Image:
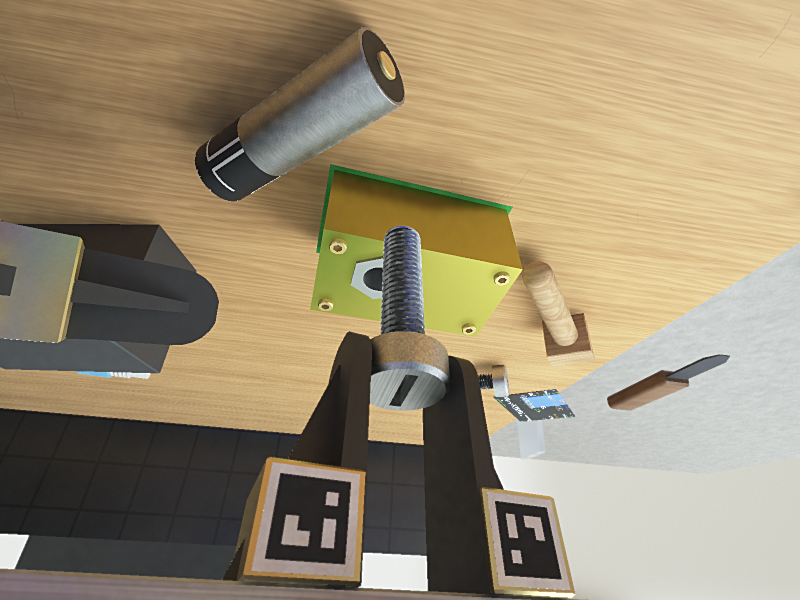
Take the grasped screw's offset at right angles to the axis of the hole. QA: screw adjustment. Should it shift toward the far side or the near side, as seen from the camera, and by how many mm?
Far side, 19.5 mm
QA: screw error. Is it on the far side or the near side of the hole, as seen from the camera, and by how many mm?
Near side, 19.5 mm
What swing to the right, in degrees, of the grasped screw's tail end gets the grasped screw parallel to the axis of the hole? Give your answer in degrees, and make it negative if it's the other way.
0
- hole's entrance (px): (380, 279)
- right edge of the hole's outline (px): (397, 279)
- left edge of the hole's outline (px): (362, 279)
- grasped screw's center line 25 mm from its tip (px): (402, 297)
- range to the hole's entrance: 15.0 cm
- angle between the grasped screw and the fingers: 0 degrees
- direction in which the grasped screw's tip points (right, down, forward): [0.00, -0.76, 0.65]
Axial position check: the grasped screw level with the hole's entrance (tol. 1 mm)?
yes
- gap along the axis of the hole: 0.2 mm
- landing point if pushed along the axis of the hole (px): (402, 238)
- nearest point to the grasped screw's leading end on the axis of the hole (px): (380, 279)
